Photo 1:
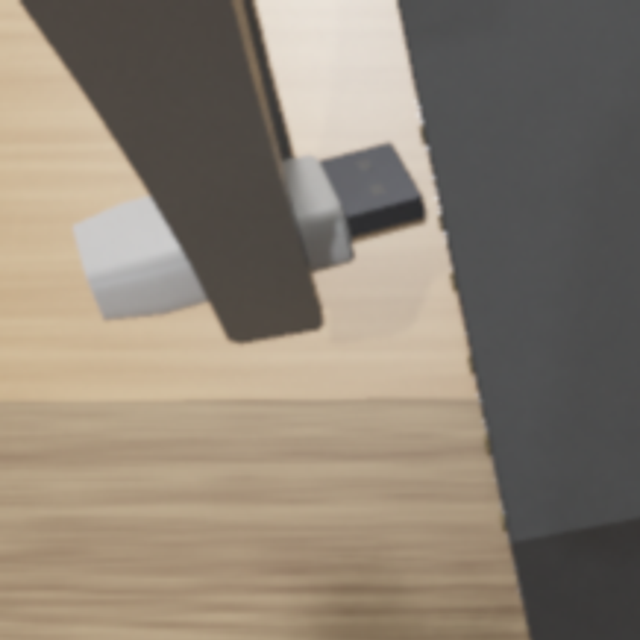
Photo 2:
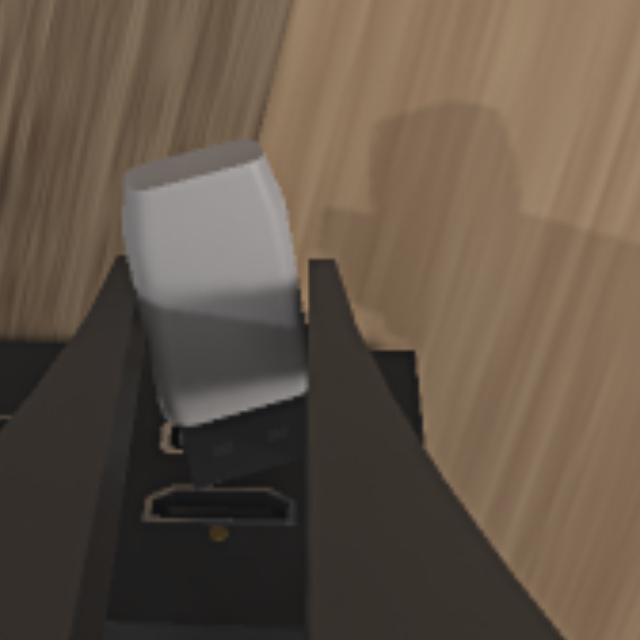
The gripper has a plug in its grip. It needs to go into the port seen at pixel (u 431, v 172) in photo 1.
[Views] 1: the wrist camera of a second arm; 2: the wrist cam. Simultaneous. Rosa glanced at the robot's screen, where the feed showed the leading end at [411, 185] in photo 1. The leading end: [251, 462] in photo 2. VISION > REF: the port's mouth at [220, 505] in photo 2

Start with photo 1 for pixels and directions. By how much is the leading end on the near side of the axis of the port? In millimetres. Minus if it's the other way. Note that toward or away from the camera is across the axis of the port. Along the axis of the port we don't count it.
-5.5
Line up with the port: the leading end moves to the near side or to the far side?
near side
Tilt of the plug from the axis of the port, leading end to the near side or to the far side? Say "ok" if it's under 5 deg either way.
far side
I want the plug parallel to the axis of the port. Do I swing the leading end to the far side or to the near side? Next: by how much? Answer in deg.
near side, 8 deg
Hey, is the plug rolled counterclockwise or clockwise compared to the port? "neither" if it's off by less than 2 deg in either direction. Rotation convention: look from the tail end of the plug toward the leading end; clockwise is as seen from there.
counterclockwise
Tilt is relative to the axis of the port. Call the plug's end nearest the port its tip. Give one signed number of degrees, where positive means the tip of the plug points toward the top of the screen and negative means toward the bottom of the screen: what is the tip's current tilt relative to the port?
5
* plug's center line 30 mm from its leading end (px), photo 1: [150, 256]
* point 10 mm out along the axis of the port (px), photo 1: [341, 187]
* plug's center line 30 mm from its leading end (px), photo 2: [204, 223]
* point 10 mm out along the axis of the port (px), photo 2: [220, 427]
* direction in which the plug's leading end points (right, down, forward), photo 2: [0.15, 0.88, 0.44]
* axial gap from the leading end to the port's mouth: 2.5 mm
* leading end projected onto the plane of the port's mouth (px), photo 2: [250, 481]
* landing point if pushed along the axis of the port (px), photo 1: [433, 182]
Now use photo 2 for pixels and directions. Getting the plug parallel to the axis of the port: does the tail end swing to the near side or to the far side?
far side
